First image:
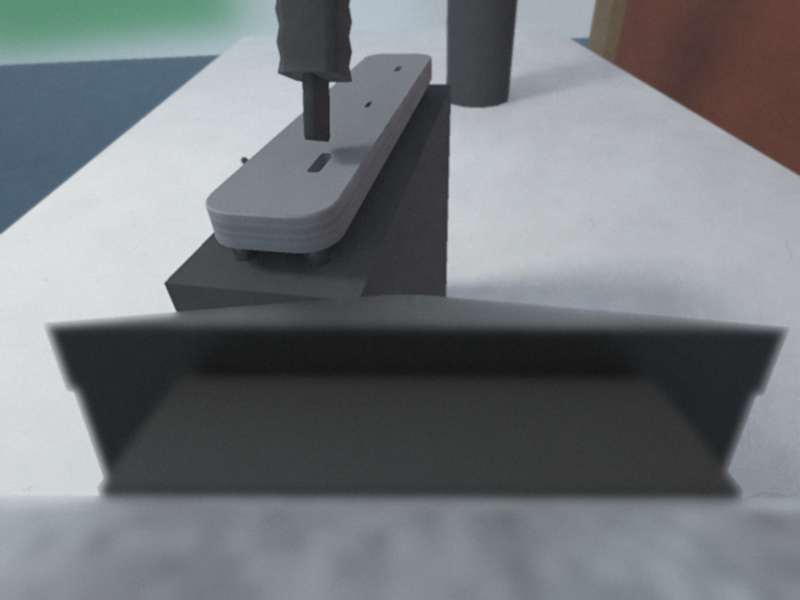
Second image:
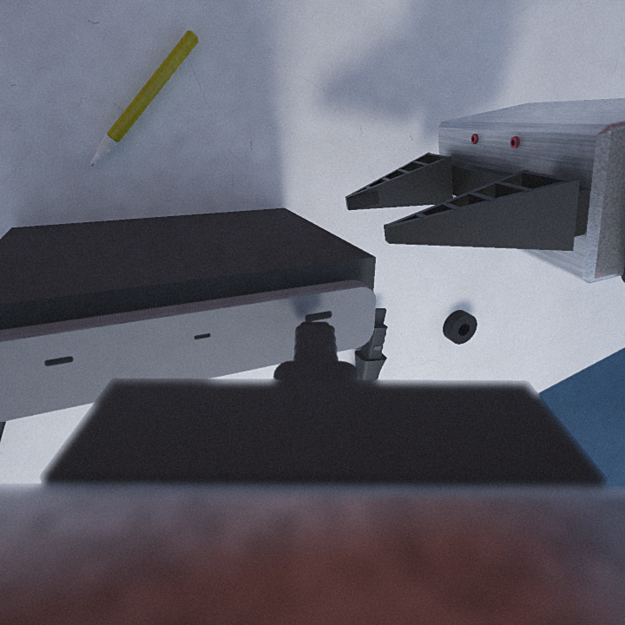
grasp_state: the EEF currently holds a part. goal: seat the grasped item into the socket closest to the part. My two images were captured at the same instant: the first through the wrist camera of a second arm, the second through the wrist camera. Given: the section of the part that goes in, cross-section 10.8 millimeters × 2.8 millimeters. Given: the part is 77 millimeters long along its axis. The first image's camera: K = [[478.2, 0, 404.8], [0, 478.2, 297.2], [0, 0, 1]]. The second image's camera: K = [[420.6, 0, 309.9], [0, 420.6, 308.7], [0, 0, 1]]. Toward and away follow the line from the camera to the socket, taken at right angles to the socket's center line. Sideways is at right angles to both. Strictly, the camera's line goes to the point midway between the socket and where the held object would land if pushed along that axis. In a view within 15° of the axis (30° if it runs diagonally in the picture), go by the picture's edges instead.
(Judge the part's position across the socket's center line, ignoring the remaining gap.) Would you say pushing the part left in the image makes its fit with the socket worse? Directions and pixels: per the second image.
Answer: Yes
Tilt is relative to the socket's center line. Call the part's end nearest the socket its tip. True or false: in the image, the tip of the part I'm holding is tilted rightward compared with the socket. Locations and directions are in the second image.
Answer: True
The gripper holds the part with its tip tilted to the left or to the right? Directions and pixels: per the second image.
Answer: The tip is tilted to the right.
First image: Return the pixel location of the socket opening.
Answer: (320, 162)
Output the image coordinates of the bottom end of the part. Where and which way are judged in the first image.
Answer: (317, 140)
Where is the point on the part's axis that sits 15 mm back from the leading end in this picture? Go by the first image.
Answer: (316, 68)
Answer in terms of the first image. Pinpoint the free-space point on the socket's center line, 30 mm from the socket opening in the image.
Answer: (297, 7)
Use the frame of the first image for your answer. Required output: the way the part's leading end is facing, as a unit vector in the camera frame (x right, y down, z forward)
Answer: [-0.03, 0.96, 0.27]
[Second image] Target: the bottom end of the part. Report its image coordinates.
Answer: (314, 324)
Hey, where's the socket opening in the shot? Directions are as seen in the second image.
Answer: (318, 316)
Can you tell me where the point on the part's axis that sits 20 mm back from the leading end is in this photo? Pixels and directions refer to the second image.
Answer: (315, 352)
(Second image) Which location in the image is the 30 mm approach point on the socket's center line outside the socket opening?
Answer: (355, 353)
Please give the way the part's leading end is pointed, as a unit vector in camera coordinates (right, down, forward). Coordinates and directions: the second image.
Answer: [0.00, -0.42, 0.91]
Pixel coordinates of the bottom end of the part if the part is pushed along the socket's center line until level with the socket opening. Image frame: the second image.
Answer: (310, 320)
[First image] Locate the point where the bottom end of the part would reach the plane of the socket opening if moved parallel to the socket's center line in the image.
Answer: (319, 156)
